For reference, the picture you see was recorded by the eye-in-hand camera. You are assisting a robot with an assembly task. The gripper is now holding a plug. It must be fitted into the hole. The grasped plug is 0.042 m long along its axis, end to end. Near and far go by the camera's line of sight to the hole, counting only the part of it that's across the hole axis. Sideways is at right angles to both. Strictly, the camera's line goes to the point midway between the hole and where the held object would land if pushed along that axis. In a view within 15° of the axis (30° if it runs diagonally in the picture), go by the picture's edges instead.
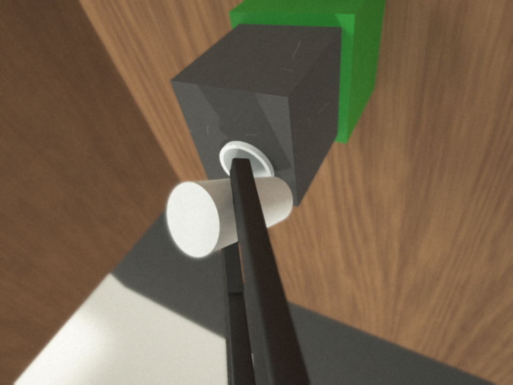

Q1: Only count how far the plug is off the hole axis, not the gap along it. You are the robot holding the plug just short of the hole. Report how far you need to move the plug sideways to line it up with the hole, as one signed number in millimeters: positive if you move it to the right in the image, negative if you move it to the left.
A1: -16 mm
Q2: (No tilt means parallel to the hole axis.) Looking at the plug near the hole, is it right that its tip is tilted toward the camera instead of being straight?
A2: No
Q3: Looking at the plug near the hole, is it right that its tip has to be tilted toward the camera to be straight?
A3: Yes
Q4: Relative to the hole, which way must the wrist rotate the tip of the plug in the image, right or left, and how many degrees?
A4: Left, 25.3 degrees
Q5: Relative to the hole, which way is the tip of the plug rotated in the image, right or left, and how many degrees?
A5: Right, 25.3 degrees
